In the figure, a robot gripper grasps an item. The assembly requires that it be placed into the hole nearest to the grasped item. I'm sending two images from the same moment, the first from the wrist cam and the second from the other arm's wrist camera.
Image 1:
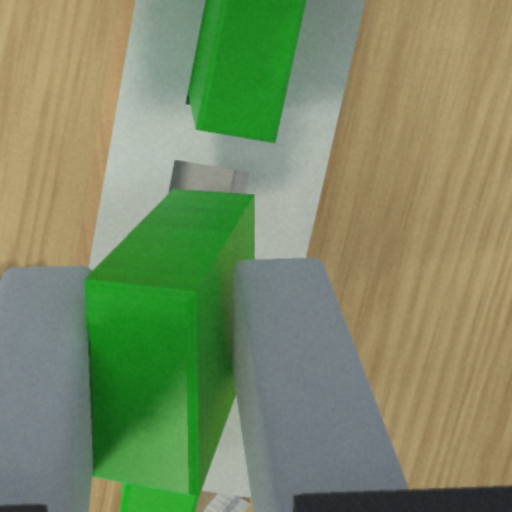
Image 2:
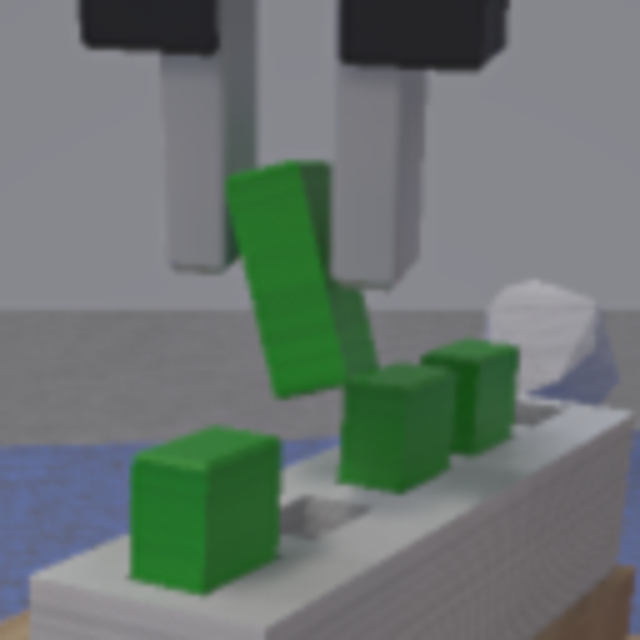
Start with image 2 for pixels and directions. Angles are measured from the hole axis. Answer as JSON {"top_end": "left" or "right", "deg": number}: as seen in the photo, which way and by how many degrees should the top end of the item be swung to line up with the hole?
{"top_end": "right", "deg": 16.1}

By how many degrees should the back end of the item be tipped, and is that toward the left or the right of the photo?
16.1°, toward the right.

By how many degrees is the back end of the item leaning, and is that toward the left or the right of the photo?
16.1°, toward the left.

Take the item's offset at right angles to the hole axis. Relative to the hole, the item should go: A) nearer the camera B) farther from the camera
A

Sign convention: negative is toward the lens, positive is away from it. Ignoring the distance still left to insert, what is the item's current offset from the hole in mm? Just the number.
3.2

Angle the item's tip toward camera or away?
away

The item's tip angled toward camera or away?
toward

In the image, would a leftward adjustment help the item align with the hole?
Yes

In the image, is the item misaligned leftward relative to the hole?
No

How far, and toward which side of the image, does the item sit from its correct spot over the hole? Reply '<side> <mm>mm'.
right 1.9mm
